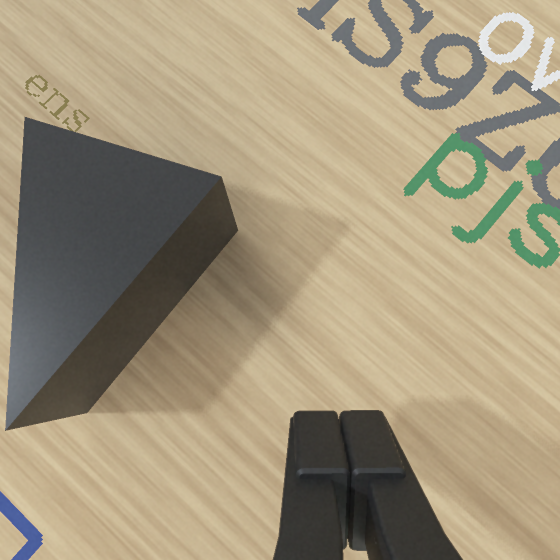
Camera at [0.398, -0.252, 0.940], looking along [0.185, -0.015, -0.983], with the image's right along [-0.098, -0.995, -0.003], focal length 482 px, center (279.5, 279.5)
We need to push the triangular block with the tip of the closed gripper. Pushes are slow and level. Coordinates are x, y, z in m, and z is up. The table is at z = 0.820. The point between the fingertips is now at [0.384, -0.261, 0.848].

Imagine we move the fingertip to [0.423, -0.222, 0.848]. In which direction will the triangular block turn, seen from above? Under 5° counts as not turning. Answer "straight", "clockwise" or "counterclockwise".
straight
